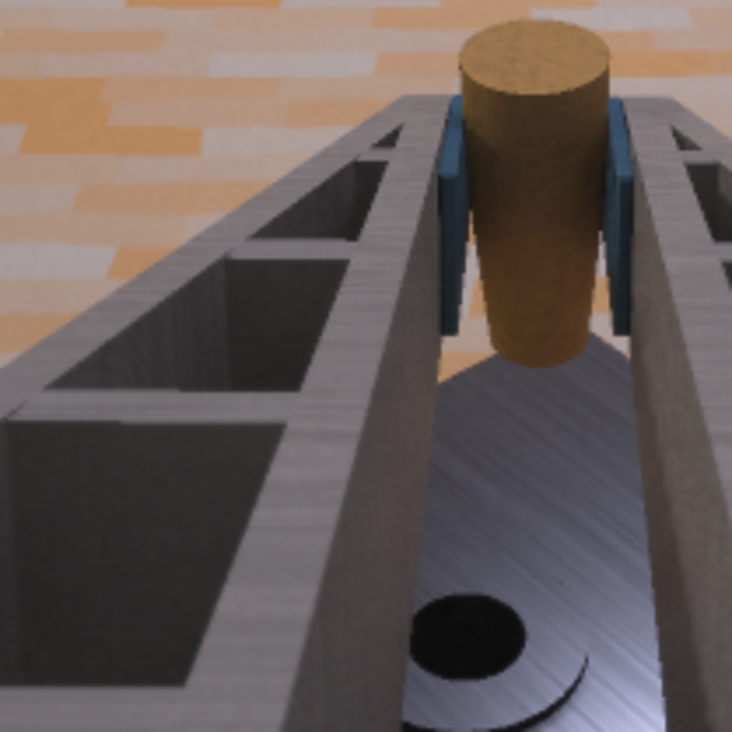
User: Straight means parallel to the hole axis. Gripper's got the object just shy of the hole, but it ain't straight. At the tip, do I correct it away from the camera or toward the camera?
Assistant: Toward
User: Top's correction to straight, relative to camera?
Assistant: 2° away from the camera.
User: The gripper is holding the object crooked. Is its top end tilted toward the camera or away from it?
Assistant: toward
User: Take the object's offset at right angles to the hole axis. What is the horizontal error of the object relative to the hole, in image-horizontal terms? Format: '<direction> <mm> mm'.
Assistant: right 8 mm
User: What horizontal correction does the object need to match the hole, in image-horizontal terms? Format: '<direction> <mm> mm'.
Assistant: left 8 mm
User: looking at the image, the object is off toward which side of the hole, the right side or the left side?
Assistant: the right side
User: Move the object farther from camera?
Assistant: No
